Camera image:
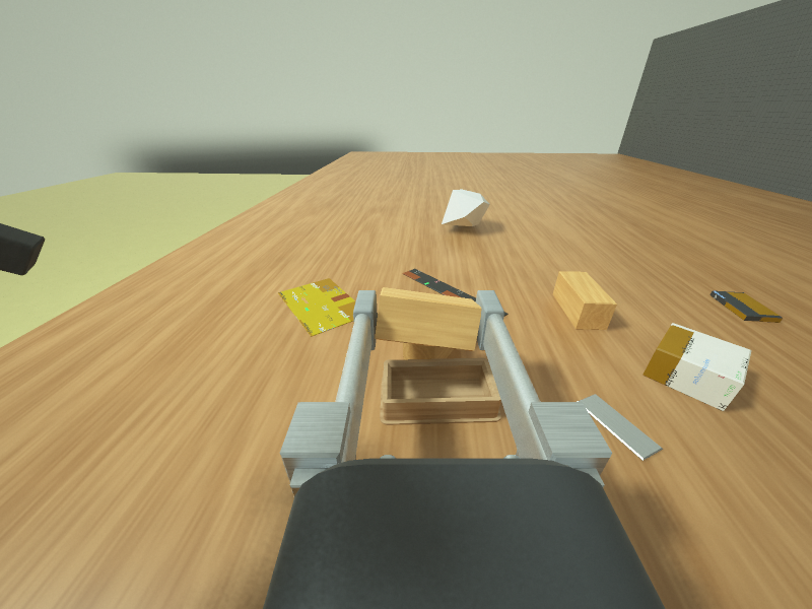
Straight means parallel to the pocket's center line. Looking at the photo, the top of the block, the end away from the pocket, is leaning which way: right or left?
right
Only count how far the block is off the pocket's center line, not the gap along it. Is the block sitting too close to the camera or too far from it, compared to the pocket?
Too far
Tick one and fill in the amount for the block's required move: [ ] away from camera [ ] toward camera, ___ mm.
Toward camera, 10.4 mm
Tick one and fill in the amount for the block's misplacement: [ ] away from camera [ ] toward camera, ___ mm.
Away from camera, 10.4 mm
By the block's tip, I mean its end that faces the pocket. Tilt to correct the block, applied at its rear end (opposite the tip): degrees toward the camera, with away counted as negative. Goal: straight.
20.9°
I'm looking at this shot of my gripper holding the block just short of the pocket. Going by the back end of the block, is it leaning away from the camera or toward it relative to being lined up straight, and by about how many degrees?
Away from the camera, 20.9°
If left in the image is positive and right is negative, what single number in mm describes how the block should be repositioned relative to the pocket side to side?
-10.7 mm
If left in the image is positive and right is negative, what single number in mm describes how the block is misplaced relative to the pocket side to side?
+10.7 mm
